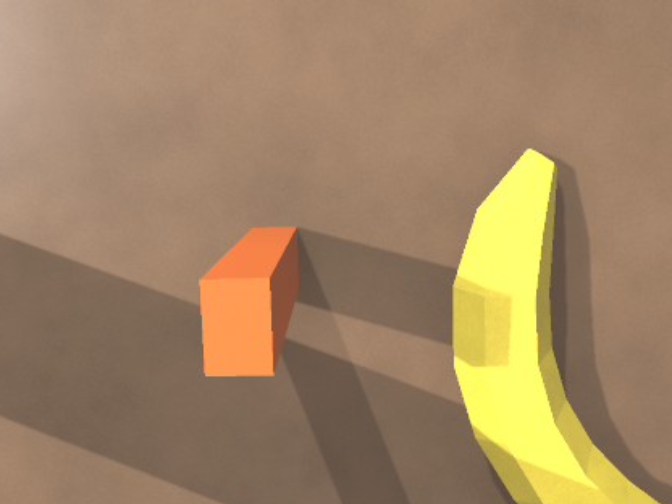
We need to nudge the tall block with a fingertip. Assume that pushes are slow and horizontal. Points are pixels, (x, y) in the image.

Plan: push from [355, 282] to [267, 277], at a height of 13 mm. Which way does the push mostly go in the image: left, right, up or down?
left

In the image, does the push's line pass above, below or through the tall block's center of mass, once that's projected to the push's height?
Below it

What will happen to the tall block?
It slides, and turns clockwise by about 40° (seen from above).
